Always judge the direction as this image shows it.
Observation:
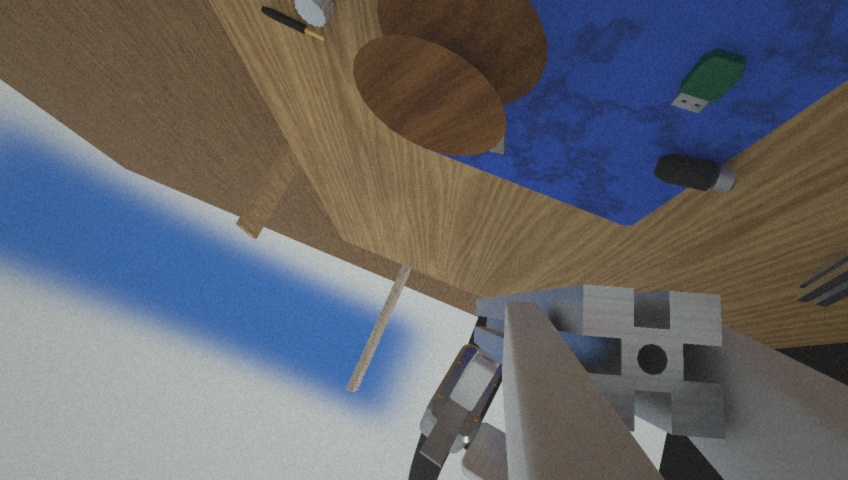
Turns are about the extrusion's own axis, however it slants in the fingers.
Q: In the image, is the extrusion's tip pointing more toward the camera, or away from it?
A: away
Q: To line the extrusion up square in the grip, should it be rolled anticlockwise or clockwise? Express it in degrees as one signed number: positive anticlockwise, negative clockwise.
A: +4
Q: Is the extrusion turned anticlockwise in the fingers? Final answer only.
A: no
